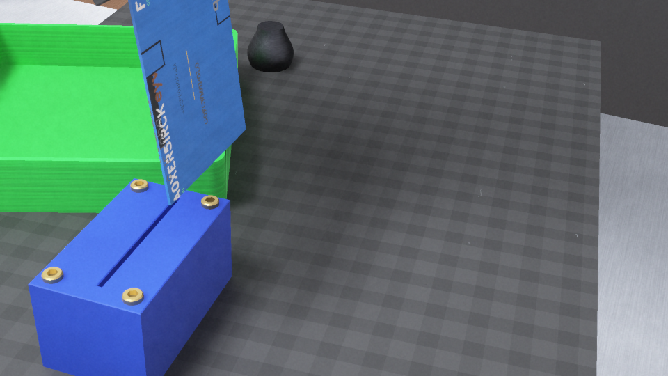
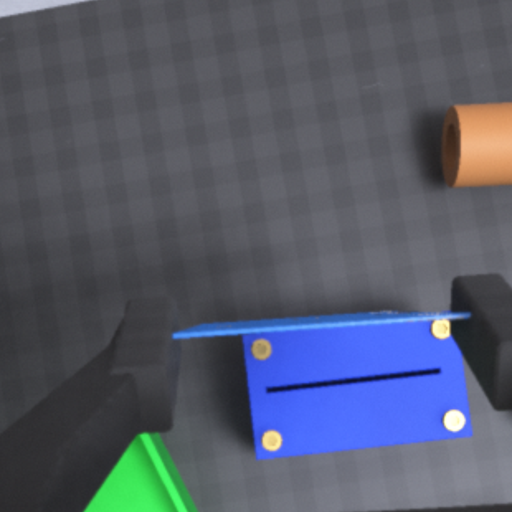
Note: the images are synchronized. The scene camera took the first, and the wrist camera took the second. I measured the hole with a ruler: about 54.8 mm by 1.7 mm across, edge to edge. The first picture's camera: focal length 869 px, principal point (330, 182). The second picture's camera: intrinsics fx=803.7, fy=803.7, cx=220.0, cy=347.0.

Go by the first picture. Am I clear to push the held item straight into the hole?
Not yet. Tilt the held item's back end 6.3° right and 3.9° to the near side, pivoting on its tip. Turn it 2.7° counterclockwise, as seen from its back end. Move the held item 24.5 mm left and 5.8 mm to the near side. Then slide it straight in.

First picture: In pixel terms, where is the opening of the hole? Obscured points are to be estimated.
(141, 238)

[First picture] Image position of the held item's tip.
(210, 164)

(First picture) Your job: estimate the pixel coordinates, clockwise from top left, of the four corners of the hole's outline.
(175, 197), (179, 198), (103, 285), (98, 284)

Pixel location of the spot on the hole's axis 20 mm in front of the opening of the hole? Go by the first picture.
(137, 189)

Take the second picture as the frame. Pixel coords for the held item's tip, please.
(296, 319)

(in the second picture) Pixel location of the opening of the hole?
(353, 380)

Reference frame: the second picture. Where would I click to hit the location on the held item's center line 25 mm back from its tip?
(301, 320)

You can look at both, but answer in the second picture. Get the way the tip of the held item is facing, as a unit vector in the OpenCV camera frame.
[0.04, -0.05, 1.00]

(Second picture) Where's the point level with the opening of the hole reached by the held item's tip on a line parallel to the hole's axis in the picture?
(292, 327)

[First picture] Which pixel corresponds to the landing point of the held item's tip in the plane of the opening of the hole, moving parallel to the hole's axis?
(212, 223)

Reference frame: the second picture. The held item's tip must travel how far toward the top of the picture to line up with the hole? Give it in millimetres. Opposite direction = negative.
-16.7

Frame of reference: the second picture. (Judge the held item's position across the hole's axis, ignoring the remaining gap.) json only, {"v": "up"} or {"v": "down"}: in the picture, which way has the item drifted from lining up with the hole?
{"v": "up"}

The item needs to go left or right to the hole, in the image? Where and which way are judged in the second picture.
Right

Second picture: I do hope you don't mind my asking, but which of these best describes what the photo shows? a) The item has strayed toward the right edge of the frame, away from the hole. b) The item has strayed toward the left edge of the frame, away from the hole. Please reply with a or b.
b
